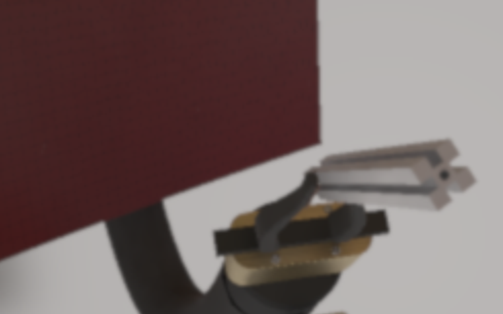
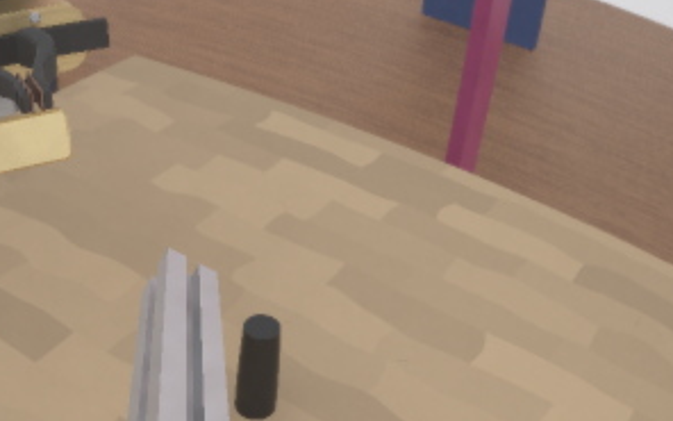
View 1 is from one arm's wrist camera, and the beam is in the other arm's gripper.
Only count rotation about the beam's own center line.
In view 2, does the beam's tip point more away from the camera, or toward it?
away
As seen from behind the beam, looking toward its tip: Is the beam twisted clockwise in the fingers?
yes
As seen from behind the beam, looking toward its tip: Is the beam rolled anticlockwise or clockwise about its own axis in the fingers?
clockwise
